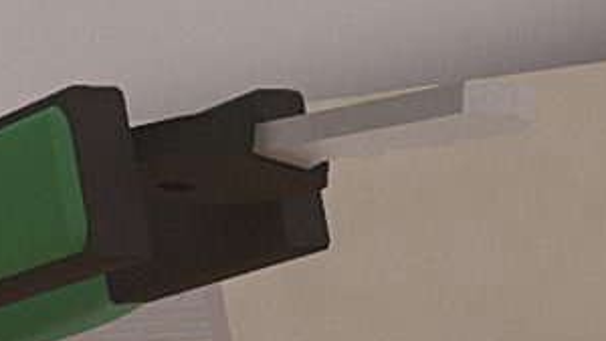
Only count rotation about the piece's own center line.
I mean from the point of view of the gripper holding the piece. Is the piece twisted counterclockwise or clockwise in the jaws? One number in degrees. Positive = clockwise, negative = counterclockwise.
-12
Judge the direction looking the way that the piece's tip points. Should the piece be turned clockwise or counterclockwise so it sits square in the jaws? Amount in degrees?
12 deg clockwise
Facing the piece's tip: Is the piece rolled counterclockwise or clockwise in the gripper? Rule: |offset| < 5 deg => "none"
Clockwise
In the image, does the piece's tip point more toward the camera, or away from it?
Toward
